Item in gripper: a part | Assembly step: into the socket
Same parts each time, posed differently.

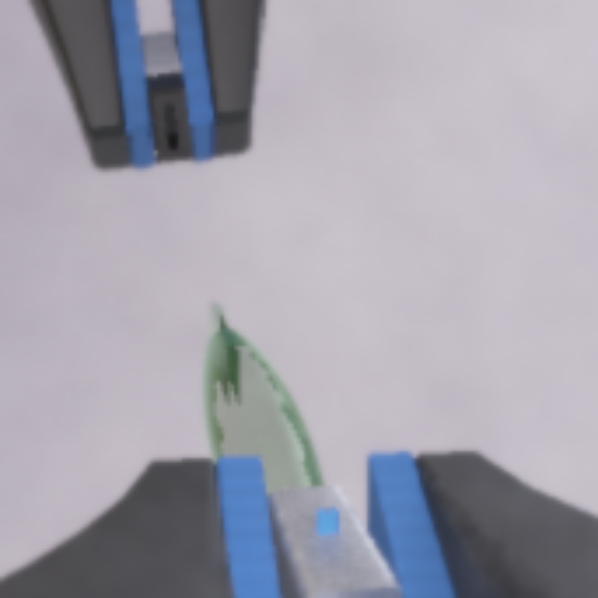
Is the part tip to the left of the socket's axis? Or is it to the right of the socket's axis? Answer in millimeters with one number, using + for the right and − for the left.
+0.3
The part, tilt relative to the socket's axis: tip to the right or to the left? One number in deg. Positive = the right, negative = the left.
-4
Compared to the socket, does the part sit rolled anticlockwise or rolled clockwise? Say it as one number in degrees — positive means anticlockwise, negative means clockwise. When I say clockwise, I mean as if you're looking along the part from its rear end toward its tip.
-5
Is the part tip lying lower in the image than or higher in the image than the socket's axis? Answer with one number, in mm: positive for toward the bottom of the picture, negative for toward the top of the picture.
-1.3
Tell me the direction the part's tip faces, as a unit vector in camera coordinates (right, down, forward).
[-0.13, -0.31, 0.94]

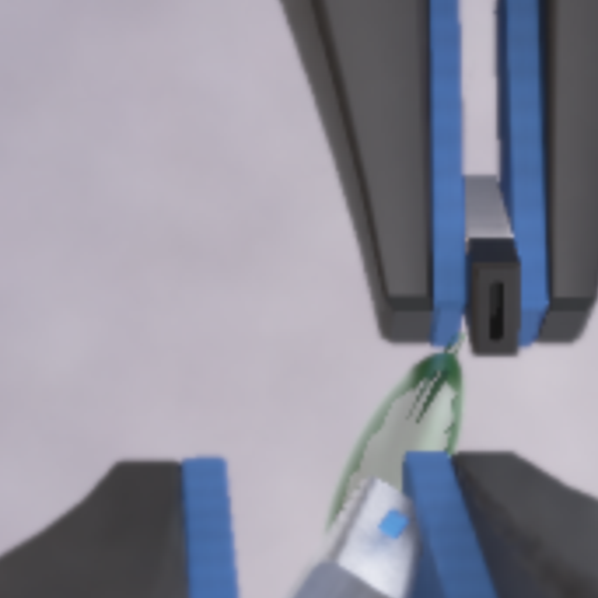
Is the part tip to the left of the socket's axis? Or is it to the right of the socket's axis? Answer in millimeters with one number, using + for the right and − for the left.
-3.9
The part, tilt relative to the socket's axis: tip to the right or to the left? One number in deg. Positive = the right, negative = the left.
+11
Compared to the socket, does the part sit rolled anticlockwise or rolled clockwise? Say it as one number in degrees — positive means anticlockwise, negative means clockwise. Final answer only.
-31
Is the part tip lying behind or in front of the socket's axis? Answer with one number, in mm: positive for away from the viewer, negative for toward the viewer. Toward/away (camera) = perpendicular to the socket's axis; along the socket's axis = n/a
-0.9
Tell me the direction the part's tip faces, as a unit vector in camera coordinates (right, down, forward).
[0.25, -0.25, 0.94]

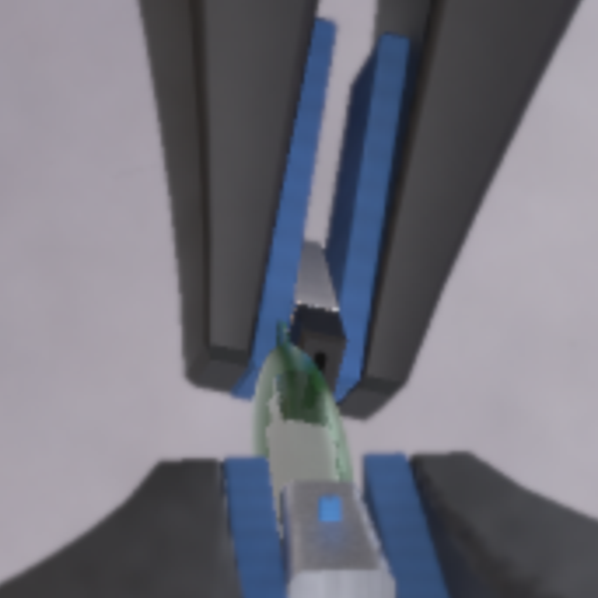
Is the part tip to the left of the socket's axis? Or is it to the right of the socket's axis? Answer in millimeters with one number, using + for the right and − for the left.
-1.8
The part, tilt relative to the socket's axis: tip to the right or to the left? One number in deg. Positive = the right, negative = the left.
0
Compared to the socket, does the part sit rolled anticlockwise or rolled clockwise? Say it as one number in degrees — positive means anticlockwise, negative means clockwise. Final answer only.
+14
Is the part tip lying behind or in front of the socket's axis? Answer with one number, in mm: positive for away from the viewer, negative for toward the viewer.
-6.9
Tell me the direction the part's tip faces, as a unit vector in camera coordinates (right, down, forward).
[-0.03, -0.27, 0.96]

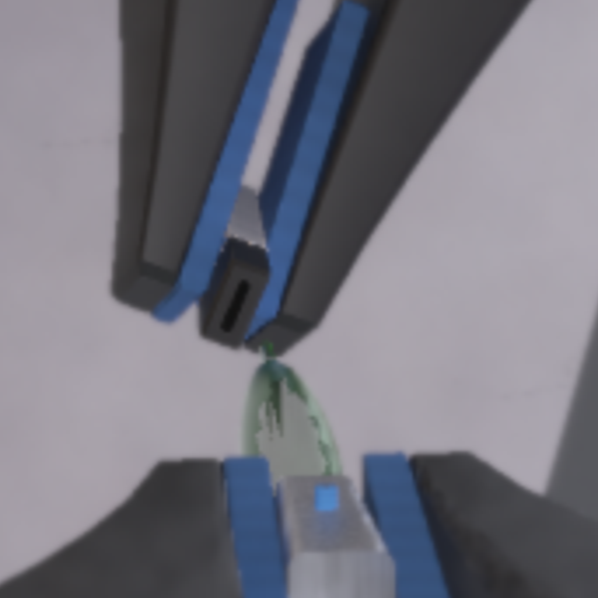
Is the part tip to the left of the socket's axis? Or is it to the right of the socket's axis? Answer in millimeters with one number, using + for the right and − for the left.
+1.5
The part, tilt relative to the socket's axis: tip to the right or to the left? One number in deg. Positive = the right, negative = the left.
-2
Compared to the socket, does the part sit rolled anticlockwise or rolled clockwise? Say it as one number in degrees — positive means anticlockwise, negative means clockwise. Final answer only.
+23
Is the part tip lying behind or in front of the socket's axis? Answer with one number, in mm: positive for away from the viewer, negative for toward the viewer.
-3.0
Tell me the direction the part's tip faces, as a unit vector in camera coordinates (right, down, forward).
[-0.05, -0.22, 0.97]

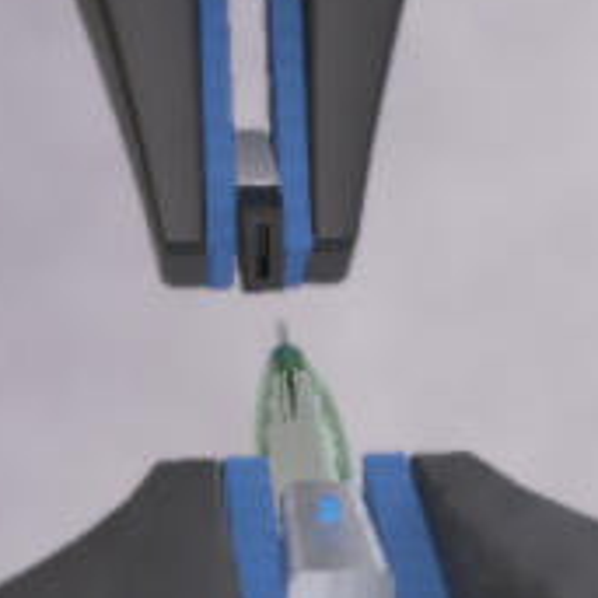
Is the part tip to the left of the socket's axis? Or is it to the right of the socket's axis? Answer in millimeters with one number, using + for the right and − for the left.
0.0
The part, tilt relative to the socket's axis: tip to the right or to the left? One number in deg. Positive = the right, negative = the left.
0
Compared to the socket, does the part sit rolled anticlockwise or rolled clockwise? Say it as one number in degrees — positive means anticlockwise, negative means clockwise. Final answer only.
0
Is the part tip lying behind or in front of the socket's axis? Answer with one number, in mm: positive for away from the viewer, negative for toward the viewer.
0.0
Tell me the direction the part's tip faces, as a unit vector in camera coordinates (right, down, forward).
[-0.03, -0.27, 0.96]

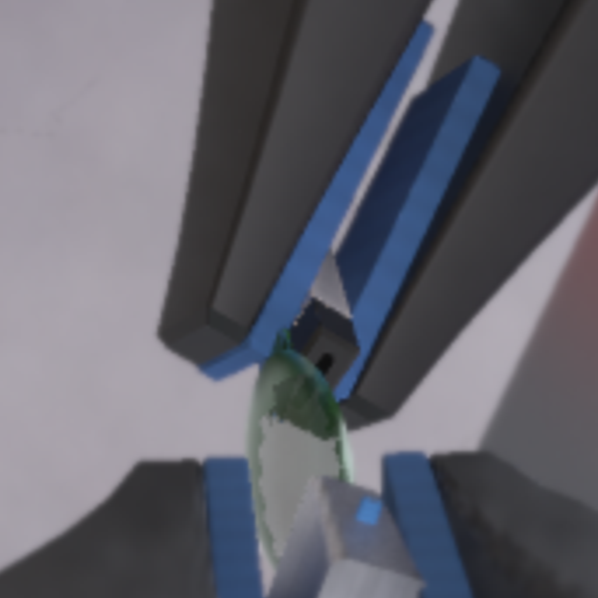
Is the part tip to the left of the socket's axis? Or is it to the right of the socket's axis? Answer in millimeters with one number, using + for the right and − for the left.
-2.2
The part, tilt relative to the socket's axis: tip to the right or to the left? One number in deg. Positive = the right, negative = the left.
-1
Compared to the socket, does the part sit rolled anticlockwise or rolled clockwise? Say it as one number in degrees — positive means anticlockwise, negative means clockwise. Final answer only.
+14
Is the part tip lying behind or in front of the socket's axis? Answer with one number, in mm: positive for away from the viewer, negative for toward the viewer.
-2.3
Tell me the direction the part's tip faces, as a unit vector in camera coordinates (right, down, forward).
[-0.04, -0.25, 0.97]

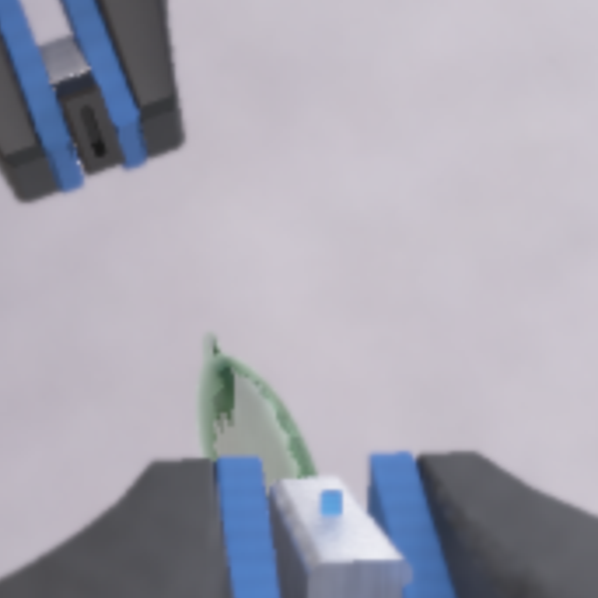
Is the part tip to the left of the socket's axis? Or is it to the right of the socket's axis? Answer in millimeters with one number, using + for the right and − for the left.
+4.0
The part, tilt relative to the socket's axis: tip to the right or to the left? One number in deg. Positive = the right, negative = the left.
0
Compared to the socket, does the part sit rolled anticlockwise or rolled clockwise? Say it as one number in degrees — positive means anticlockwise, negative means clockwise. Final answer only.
-20
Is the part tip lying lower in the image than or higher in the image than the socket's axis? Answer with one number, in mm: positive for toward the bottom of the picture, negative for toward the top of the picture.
+8.4
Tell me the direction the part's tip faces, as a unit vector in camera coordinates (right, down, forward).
[-0.15, -0.24, 0.96]

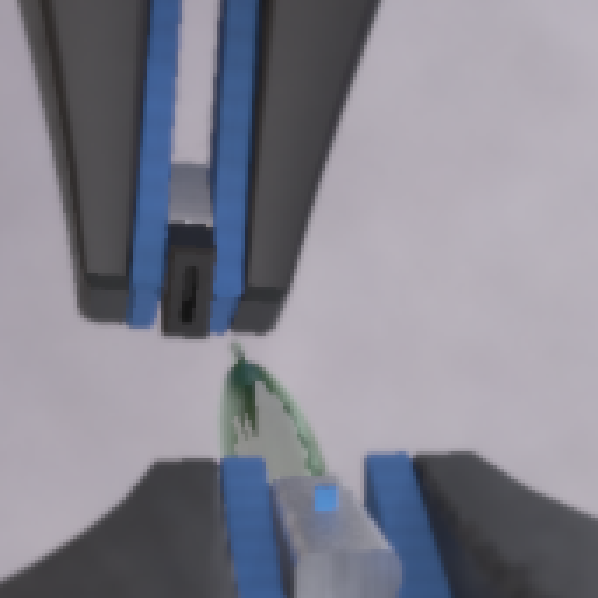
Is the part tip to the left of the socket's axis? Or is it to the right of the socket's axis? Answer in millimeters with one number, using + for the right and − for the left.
+2.6
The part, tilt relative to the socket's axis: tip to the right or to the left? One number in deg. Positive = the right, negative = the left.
-4
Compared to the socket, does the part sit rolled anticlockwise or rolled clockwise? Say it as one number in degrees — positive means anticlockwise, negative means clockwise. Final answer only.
+6
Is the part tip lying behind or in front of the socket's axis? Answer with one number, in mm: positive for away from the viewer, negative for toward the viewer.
+1.6
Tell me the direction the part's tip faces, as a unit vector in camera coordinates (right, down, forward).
[-0.10, -0.22, 0.97]
